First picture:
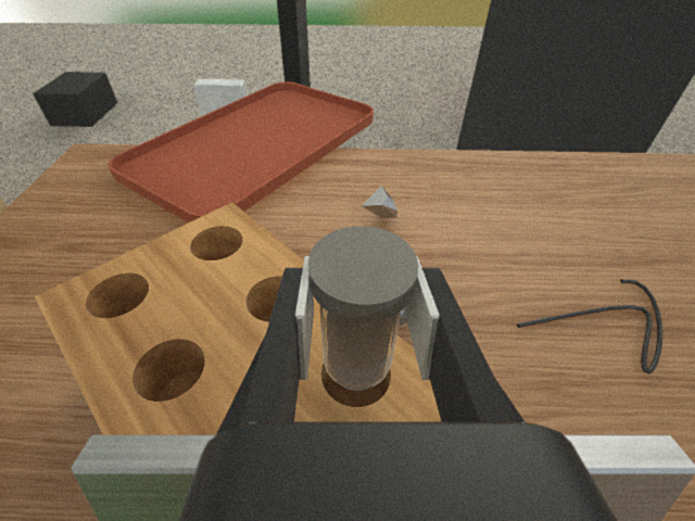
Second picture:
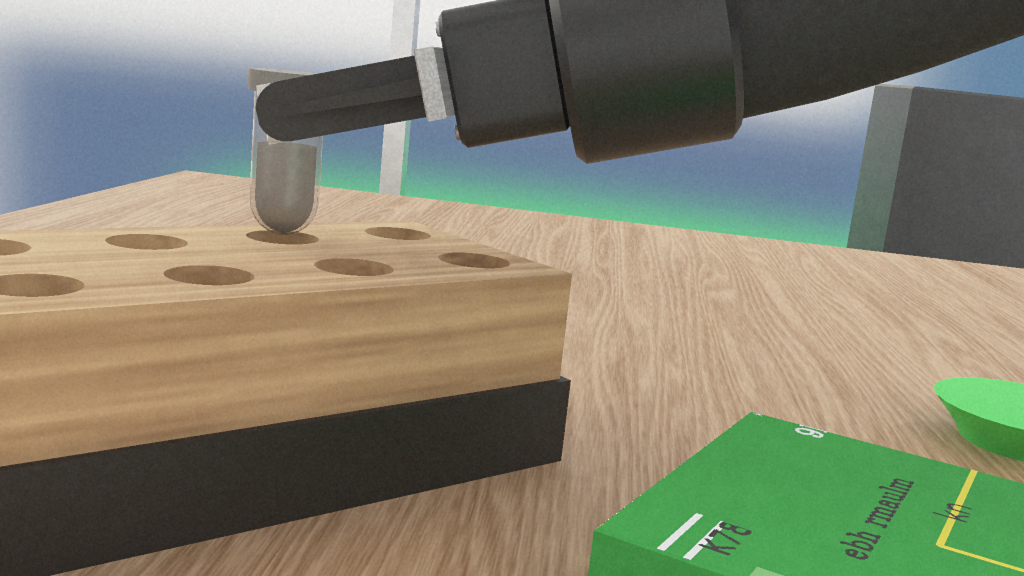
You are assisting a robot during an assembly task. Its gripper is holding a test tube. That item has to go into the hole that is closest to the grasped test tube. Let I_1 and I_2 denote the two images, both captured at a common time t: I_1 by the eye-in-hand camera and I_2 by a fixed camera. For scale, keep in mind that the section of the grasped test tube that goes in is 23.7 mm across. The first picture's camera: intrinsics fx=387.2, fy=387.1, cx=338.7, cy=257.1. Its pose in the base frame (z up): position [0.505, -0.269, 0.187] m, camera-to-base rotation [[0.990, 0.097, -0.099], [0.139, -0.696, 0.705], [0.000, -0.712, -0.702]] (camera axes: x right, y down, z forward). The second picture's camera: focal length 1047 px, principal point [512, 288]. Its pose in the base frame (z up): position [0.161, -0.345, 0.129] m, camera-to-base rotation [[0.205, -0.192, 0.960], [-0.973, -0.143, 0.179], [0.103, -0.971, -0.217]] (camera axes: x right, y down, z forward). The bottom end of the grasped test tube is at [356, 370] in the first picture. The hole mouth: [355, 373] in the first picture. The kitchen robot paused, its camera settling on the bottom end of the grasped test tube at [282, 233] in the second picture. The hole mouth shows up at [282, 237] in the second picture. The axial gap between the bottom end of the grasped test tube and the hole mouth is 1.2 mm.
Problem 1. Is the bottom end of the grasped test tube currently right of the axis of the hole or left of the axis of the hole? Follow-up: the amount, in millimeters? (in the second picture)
Left, 0.2 mm
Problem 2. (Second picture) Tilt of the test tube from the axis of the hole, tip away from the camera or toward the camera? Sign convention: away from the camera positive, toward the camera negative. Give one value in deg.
0
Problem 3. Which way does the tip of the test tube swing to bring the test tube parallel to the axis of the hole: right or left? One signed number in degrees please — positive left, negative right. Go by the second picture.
0
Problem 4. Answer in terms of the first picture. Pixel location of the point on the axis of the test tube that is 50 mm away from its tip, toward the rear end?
[362, 276]
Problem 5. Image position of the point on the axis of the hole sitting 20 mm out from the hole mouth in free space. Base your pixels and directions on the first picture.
[357, 342]
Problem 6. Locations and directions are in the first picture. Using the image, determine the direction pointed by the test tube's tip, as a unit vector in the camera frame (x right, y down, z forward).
[0.00, 0.71, 0.70]
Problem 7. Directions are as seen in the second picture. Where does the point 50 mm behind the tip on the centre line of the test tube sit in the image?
[290, 89]
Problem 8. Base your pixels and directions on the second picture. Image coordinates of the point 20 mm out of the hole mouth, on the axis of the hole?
[286, 180]
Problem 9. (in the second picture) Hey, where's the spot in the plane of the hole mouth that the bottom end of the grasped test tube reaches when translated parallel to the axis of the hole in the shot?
[282, 237]
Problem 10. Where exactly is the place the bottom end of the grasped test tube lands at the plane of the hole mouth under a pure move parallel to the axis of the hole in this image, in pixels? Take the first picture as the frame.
[356, 372]
